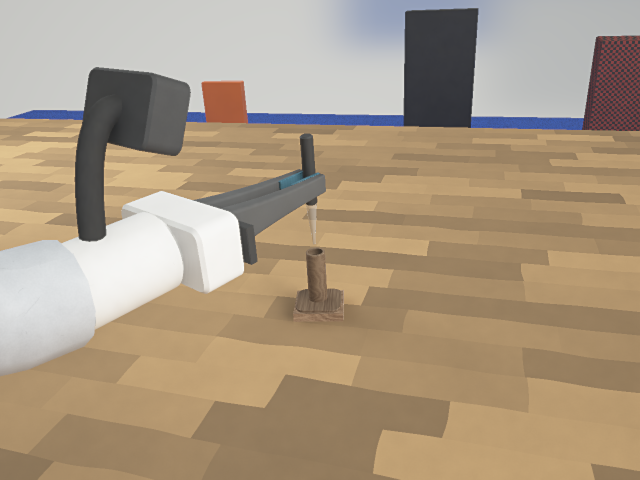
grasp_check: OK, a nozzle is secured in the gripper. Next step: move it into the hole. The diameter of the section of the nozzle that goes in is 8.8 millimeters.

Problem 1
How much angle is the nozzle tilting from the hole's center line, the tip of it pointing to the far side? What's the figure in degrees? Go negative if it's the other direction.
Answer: 6

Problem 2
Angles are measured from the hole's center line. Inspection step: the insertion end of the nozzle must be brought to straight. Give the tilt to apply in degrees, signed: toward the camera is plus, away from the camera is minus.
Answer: 6°

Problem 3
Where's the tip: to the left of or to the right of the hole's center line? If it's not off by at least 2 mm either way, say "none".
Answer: none

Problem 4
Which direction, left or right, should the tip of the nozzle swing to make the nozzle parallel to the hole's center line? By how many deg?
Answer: 1 deg left

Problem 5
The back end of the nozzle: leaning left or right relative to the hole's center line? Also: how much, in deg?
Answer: 1 deg left

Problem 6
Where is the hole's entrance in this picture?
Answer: [315, 251]

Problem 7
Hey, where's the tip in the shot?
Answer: [314, 244]

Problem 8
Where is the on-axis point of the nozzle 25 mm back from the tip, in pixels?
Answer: [312, 216]

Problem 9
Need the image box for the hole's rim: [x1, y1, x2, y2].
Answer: [307, 248, 322, 254]

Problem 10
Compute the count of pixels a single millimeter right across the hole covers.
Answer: 1.2

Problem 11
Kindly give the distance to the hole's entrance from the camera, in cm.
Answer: 45.2 cm

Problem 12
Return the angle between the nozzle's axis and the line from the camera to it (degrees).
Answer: 59

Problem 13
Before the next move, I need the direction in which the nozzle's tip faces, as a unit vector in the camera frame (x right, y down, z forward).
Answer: [0.06, 0.86, 0.51]

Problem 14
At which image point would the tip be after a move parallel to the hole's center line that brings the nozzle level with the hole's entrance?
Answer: [314, 251]
